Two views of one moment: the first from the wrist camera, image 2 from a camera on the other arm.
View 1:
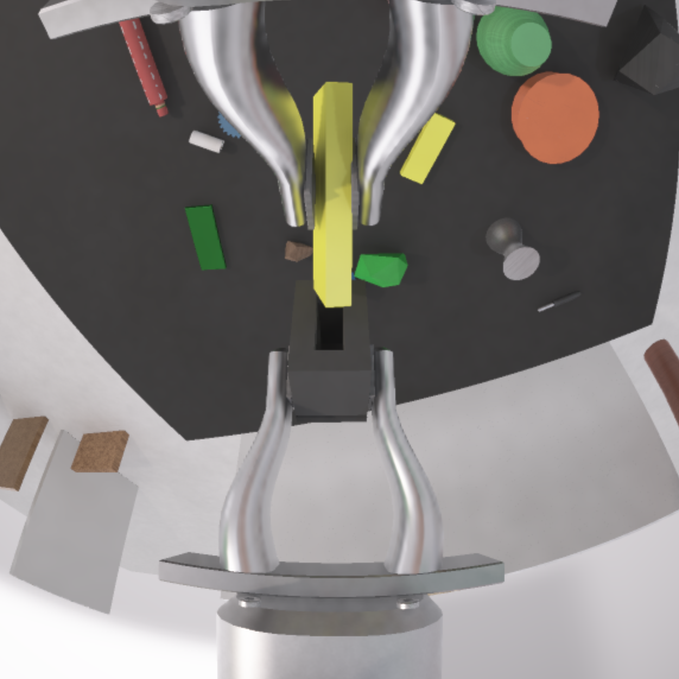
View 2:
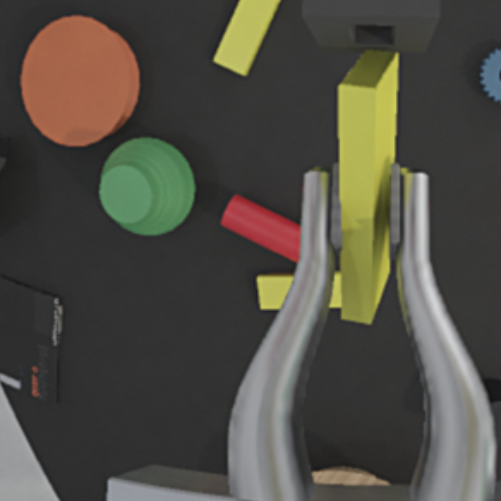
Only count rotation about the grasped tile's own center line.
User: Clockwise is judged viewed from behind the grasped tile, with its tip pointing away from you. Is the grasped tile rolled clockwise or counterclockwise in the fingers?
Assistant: Counterclockwise
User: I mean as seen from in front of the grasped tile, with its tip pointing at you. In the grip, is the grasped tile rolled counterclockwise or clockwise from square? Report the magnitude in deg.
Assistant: 13 degrees clockwise
